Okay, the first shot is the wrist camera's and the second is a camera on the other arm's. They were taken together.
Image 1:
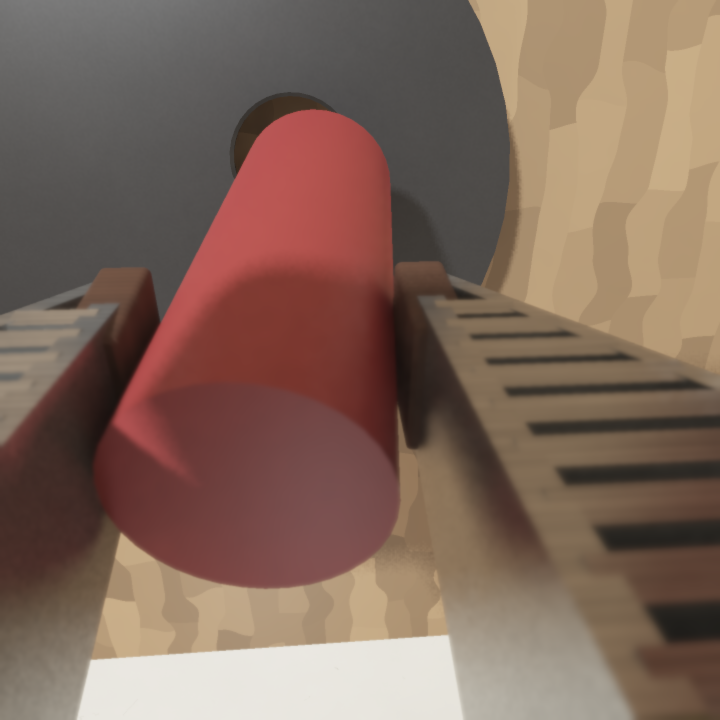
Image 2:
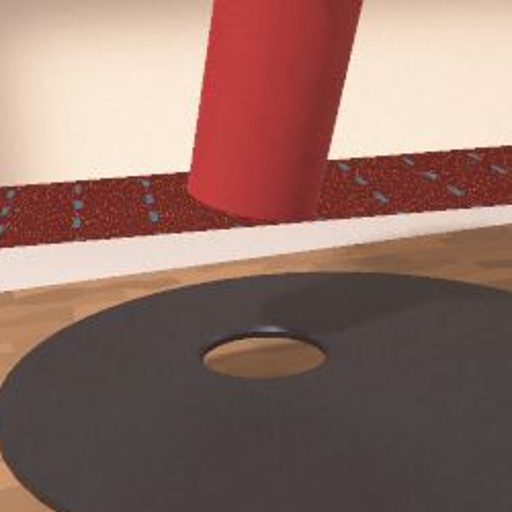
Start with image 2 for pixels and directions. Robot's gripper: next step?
Swing the held peg's back end 12 deg left and 3 deg to the far side, pivoting on its tip. Shift the held peg 1.9 mm right and 4.7 mm to the near side. Then guide it straight in.
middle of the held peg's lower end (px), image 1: [317, 185]
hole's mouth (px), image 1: [293, 160]
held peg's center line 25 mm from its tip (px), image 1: [304, 244]
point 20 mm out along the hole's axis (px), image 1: [291, 175]
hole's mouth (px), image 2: [263, 350]
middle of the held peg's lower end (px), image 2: [252, 197]
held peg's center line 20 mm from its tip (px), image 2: [270, 96]
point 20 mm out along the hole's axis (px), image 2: [262, 263]
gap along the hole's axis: 32.6 mm
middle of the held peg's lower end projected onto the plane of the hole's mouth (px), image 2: [254, 342]
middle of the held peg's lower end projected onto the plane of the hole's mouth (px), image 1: [315, 158]
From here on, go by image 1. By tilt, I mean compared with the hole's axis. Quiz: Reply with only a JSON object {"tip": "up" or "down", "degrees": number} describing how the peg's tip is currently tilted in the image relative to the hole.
{"tip": "up", "degrees": 10}
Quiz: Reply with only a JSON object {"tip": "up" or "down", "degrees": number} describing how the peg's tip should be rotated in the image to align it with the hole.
{"tip": "down", "degrees": 10}
